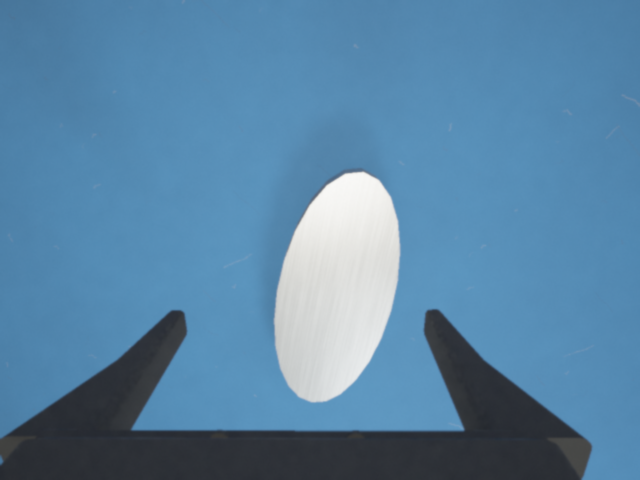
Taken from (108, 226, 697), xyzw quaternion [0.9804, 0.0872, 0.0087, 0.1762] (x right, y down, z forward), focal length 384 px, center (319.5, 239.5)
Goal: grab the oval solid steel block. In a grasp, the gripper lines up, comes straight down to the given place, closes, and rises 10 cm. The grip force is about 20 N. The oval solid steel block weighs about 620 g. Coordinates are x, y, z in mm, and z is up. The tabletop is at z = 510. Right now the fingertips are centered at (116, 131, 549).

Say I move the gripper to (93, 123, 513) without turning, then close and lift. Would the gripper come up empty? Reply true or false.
true

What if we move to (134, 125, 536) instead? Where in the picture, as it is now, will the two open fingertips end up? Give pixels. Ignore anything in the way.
(231, 324) and (450, 324)

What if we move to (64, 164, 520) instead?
(103, 216) and (324, 214)

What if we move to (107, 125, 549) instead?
(165, 329) and (401, 329)

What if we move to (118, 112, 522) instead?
(206, 325) and (407, 325)
